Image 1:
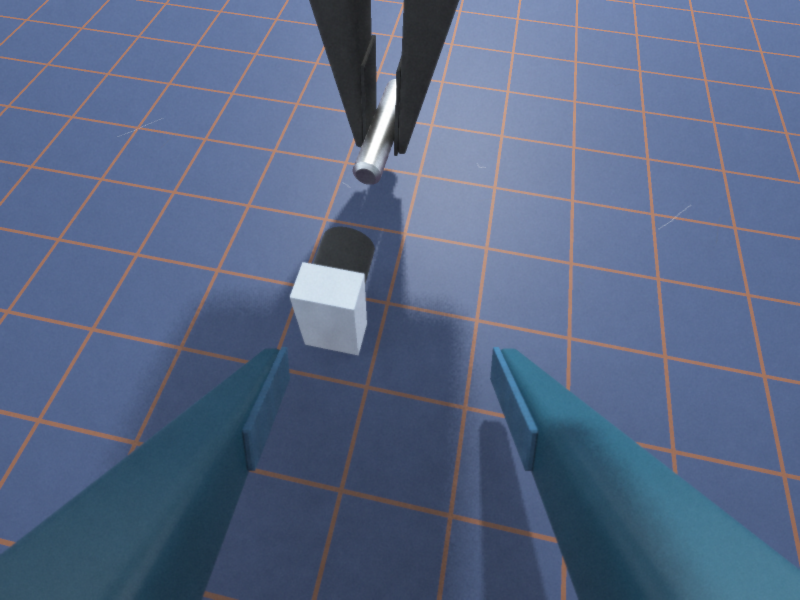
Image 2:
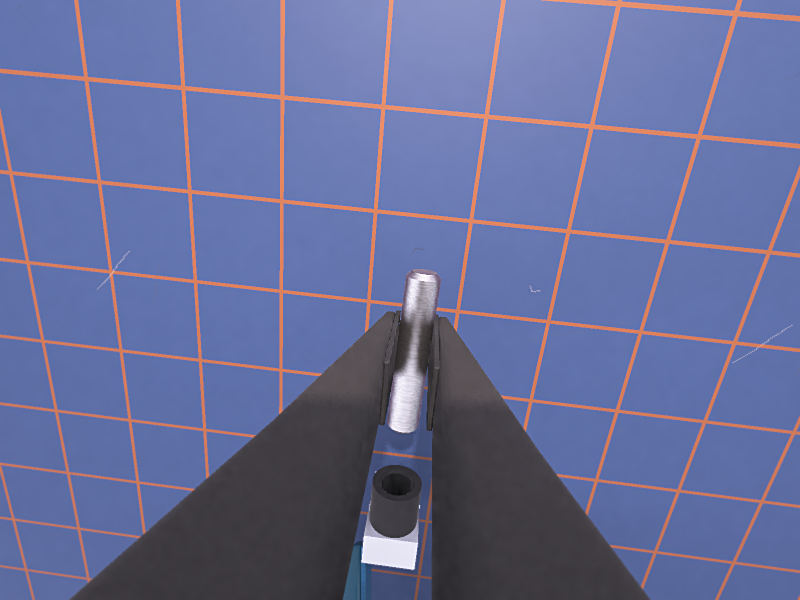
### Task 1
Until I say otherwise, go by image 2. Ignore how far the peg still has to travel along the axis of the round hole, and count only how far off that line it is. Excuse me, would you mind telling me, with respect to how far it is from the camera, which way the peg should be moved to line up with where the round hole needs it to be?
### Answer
Farther from the camera
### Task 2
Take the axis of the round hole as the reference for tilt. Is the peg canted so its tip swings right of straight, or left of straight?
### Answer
Left
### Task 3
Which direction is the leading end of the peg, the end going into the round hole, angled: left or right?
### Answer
left
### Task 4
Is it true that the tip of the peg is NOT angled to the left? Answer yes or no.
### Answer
no
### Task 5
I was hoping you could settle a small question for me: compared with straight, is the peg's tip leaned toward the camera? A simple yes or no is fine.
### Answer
Yes
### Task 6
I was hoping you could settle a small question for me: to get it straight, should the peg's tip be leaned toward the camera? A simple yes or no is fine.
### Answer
No
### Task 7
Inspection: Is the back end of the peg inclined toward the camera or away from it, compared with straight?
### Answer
The back end is inclined 2° away from the camera.
